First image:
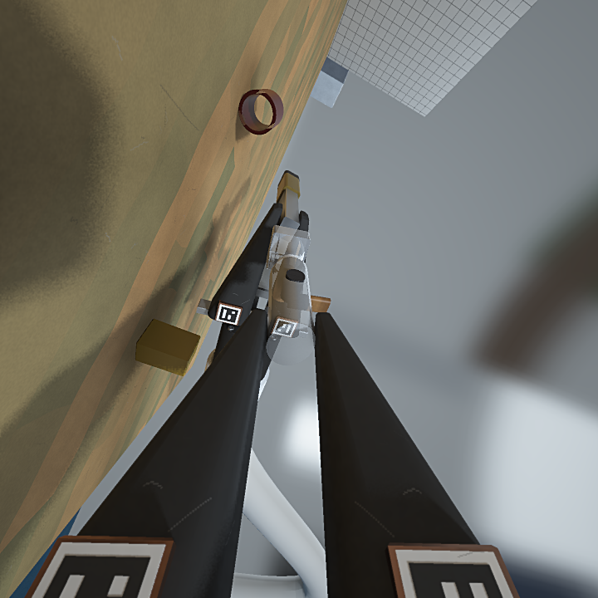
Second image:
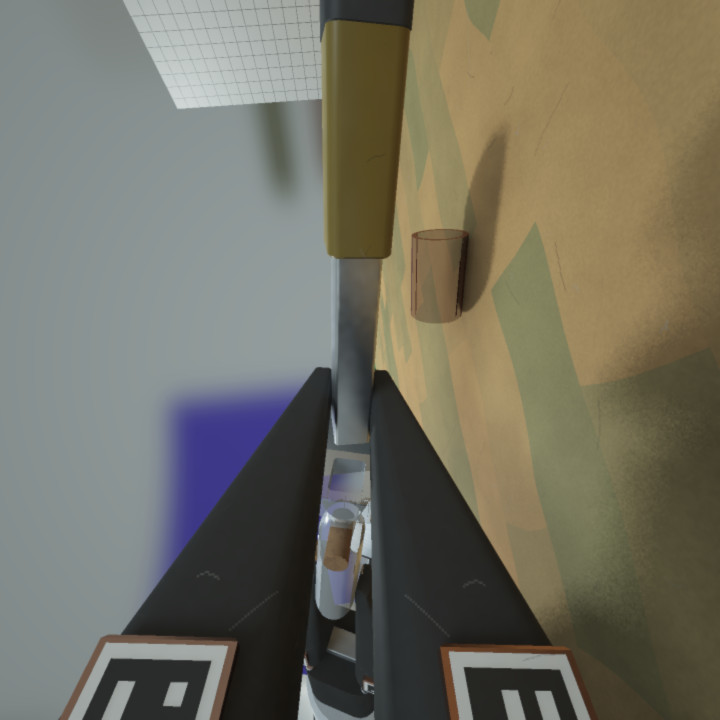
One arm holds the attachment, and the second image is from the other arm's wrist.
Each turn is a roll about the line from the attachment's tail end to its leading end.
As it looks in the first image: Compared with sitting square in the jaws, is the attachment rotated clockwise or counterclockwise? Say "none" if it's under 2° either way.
Clockwise
